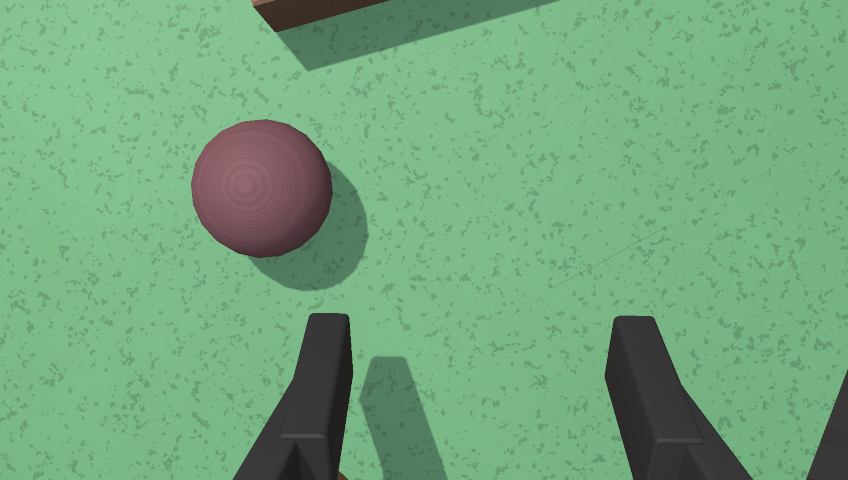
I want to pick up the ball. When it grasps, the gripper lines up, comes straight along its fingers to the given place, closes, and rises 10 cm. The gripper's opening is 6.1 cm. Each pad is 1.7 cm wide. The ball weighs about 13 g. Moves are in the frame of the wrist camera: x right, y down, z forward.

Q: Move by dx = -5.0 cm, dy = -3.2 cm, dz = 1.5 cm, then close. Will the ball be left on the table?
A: No
